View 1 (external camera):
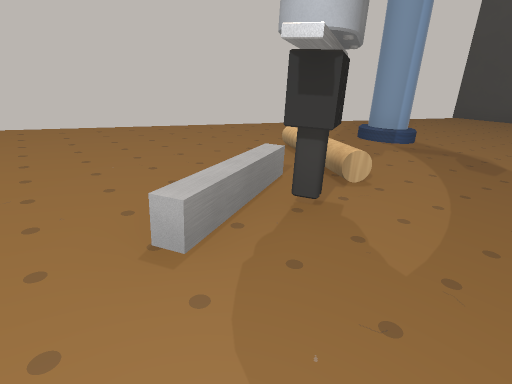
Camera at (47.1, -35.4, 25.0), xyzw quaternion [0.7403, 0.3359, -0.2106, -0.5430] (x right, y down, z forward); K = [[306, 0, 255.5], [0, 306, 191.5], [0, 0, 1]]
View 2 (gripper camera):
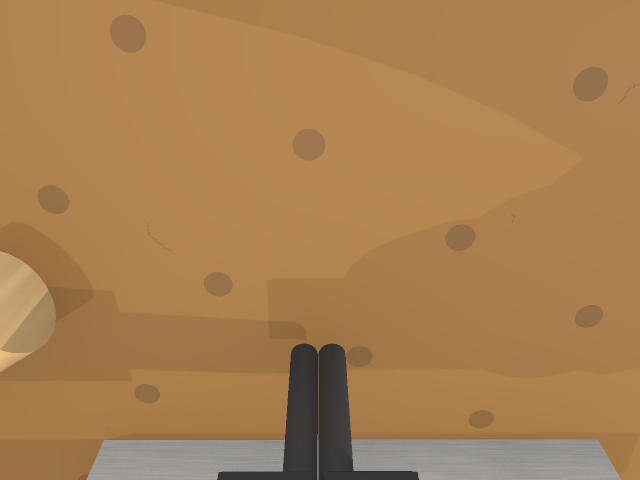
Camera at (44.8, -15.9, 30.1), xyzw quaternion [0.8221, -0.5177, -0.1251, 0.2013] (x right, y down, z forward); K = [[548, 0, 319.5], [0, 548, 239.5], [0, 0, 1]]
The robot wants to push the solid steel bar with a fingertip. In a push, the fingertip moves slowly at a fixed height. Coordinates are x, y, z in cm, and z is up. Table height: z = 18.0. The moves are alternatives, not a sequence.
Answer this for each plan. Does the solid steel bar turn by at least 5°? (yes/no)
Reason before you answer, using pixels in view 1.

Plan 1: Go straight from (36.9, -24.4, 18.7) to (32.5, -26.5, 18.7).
Center of mass: (238, 180)
Path: (268, 215) to (187, 199)
Looking along the push, its line passes 3.2 cm left of the center of mass.
Pushing on the left turns it clockwise.
Answer: yes

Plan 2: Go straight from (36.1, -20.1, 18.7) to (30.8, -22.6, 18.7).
Center of mass: (238, 180)
Path: (306, 194) to (224, 181)
Looking along the push, its line passes 1.0 cm right of the center of mass.
Pushing on the right turns it counterclockwise.
Answer: yes
